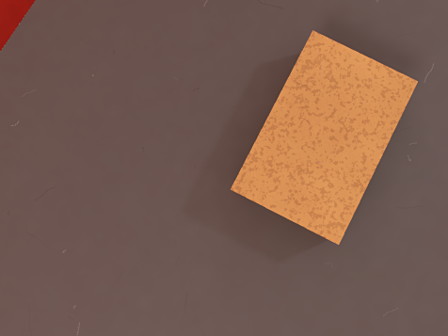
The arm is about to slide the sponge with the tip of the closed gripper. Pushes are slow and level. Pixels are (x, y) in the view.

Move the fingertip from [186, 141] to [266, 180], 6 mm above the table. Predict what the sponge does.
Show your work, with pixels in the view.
In the view, it goes mostly right.
The center of mass is at [322, 138].
The push's line passes below the center of mass.
Pushing right, below the center of mass, turns it counterclockwise.
Answer: It slides, and turns counterclockwise by about 25° (seen from above).
